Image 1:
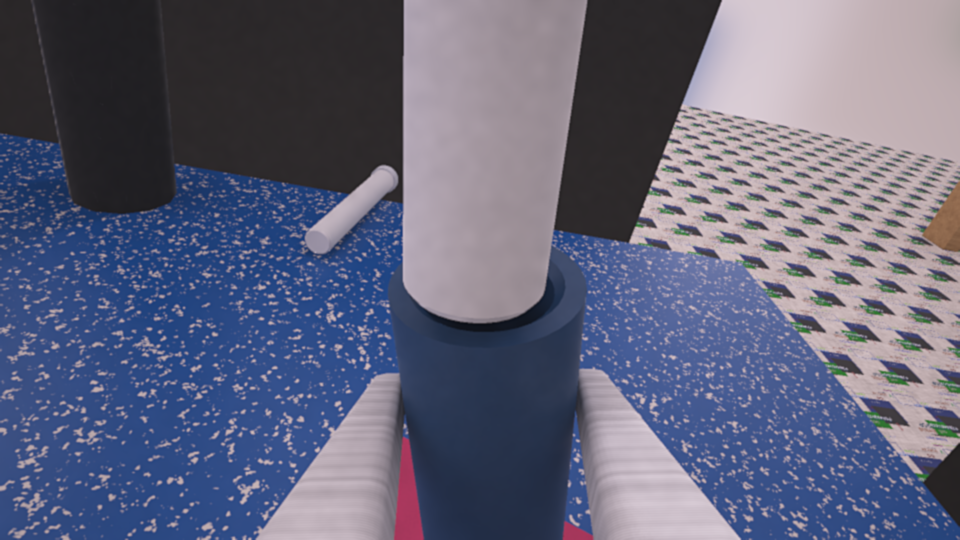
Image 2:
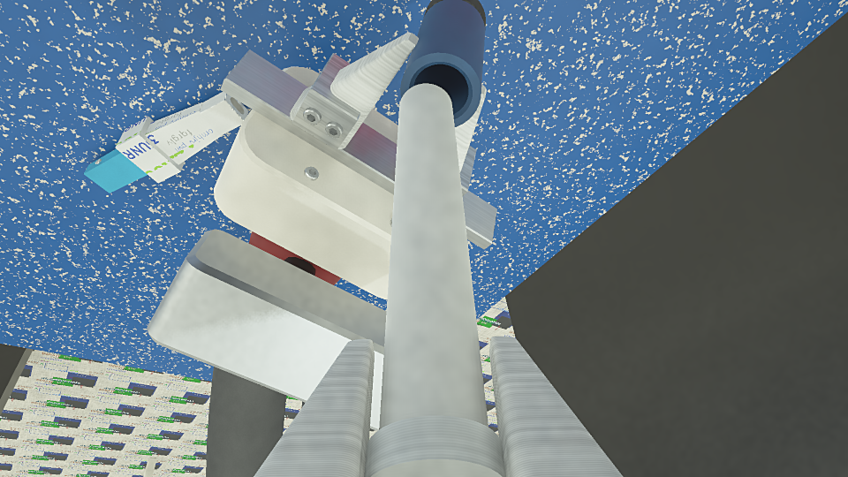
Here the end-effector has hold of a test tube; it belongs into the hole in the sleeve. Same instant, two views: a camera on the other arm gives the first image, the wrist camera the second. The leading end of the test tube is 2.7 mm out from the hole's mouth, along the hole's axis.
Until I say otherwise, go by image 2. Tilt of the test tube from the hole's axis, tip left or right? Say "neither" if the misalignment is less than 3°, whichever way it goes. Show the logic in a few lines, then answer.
Tip at (425, 107)
50 mm back along its center line: (428, 222)
If it were straight, that would be at (397, 223)
The difference has a component of 29.8 px right
At about 4.98 px/mm, that's 29.8 / 4.98 = 6.0 mm
Its tail end leans asin(6.0 / 50) = 7° that way, so its tip points left
Final answer: left
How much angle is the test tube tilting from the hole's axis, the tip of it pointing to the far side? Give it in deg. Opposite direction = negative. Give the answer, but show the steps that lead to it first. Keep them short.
Tip at (425, 107)
50 mm back along its center line: (428, 222)
If it were straight, that would be at (397, 223)
The difference has a component of 6.1 px to the near side
At about 3.77 px/mm, that's 6.1 / 3.77 = 1.6 mm
Its tail end leans asin(1.6 / 50) = 2° that way, so its tip points to the far side
Final answer: 2
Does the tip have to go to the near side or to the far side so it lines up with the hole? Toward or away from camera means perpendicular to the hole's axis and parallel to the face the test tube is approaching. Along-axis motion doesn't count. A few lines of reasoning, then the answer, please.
Image 2: tip at (425, 107), hole at (440, 93)
Image 1: tip at (473, 286), hole at (486, 282)
Let g be the gap along the axis, d the offset away from image 2's camera, and s the offset to the right in image 2
s ≈ -3.1 mm
In image 2 it looks 4.4 mm out along the axis: 0.44 g + 0.9 d + 0.02 s = 4.4
In image 1 it looks -0.5 mm out along the axis: 0.82 g - 0.52 d + 0.22 s = -0.5
Solving: g = 2.6 mm, d = 3.7 mm
Final answer: near side
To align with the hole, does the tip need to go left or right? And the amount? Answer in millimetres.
right, 3.1 mm
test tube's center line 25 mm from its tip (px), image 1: (493, 26)
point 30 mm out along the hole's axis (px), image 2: (428, 151)
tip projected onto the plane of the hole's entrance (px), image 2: (426, 102)
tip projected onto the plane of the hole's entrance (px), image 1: (474, 307)
